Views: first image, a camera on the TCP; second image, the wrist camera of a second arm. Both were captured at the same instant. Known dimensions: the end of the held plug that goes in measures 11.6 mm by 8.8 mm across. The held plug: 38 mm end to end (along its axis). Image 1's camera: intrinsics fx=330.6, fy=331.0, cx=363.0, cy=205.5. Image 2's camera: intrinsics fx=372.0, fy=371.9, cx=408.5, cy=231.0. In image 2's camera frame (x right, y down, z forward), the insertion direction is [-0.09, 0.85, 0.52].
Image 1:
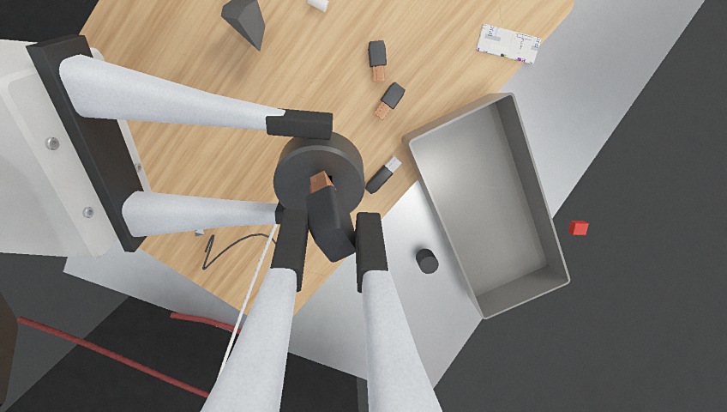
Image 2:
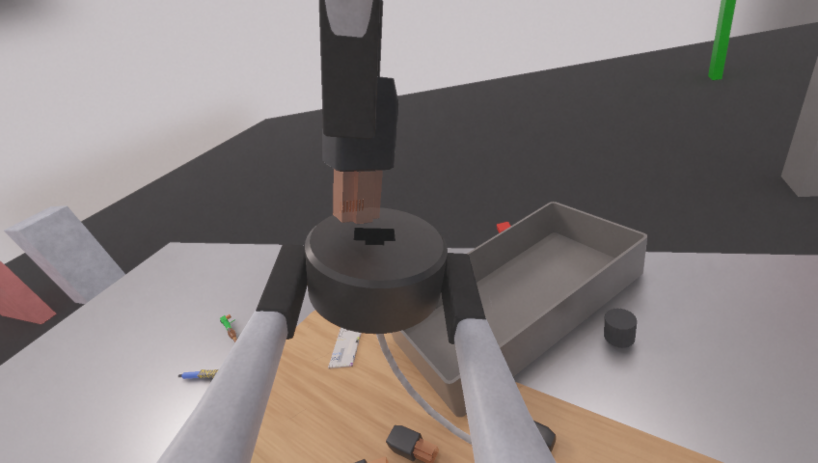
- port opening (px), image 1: [324, 186]
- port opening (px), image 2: [374, 234]
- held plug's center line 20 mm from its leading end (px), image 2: [359, 147]
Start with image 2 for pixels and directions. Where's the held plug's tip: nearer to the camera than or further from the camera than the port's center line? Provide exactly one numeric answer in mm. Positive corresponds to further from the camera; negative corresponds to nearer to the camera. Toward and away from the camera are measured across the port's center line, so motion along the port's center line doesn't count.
-0.1
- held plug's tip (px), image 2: [356, 217]
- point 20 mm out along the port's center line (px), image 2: [377, 171]
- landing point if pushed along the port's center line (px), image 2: [356, 233]
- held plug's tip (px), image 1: [323, 183]
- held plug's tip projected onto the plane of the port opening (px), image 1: [324, 176]
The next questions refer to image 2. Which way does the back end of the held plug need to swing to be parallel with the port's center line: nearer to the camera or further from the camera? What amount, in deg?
nearer, 8.9°
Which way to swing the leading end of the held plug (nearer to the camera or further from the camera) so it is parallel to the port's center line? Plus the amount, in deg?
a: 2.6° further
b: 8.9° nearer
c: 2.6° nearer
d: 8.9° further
d
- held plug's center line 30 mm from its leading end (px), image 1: [332, 230]
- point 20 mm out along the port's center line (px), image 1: [322, 214]
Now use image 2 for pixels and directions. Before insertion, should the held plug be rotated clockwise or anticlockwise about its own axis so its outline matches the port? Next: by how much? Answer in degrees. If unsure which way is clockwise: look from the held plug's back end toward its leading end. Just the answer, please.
clockwise, 25.8°
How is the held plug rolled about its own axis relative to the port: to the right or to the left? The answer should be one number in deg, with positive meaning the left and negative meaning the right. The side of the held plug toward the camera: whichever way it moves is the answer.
-25.8
